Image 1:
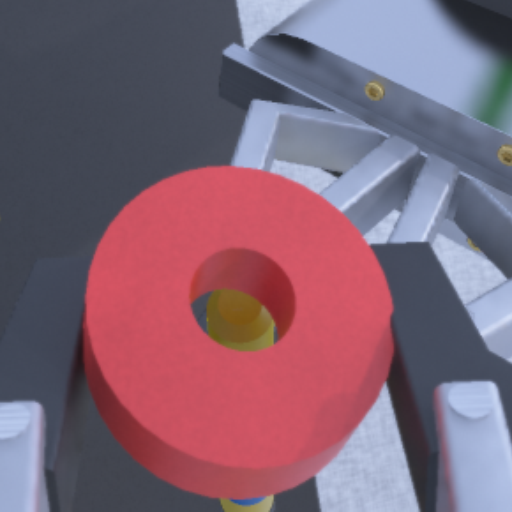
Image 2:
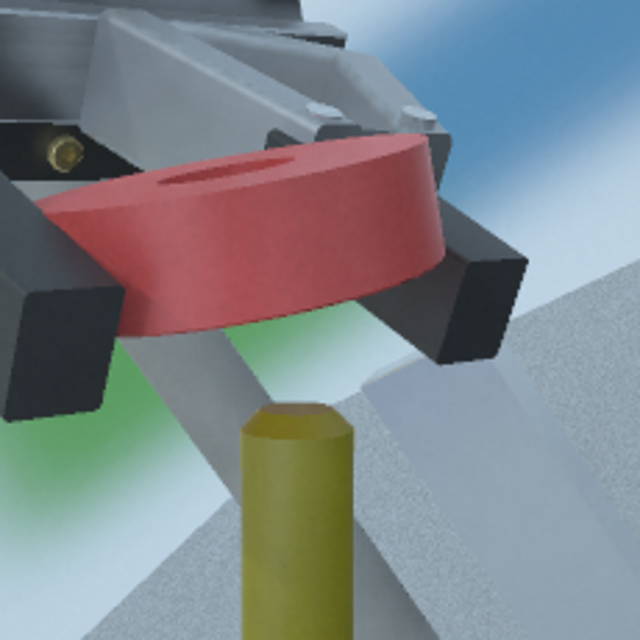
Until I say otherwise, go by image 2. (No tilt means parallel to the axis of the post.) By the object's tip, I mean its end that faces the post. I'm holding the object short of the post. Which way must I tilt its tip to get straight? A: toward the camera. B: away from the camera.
A

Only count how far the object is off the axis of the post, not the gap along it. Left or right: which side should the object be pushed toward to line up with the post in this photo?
right

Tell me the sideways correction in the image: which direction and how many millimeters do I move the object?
Right, 4.7 mm

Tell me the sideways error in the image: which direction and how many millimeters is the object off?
Left, 4.7 mm

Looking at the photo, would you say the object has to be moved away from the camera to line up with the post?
No

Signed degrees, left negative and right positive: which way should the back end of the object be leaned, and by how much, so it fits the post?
+10°

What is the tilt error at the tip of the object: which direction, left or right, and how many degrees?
Right, 10°
